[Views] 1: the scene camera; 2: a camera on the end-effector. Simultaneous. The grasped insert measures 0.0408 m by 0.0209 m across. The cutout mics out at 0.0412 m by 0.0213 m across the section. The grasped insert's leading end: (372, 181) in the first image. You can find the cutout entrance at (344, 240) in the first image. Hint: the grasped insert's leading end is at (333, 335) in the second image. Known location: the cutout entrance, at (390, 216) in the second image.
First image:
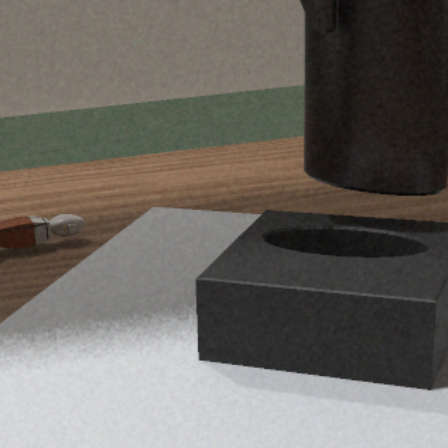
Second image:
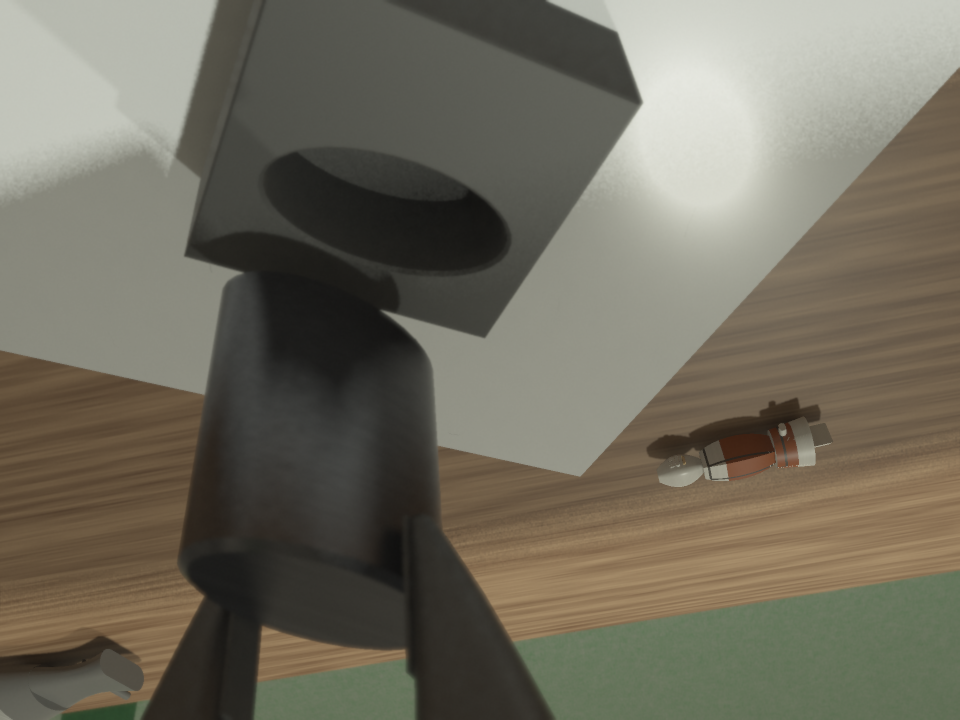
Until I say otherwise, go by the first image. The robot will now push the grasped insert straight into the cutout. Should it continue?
Not yet. Twist the grasped insert 20° anticlockwise, as seen from its back end. Move the grasped insert 6.7 mm to the left and 18.4 mm nearer to the camera. Then guide it straight in.
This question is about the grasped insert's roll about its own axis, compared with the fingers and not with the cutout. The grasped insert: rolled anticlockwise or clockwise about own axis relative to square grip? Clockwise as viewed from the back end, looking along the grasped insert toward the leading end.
Anticlockwise
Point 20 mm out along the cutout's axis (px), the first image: (345, 162)
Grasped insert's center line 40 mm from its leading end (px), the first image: (377, 23)
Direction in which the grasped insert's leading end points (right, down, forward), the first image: [0.06, 0.91, 0.41]
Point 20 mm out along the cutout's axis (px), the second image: (391, 303)
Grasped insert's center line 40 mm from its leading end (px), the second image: (324, 546)
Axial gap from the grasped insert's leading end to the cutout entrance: 10.0 mm
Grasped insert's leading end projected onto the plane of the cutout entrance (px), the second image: (335, 294)
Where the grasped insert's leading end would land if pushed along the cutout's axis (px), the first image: (371, 218)
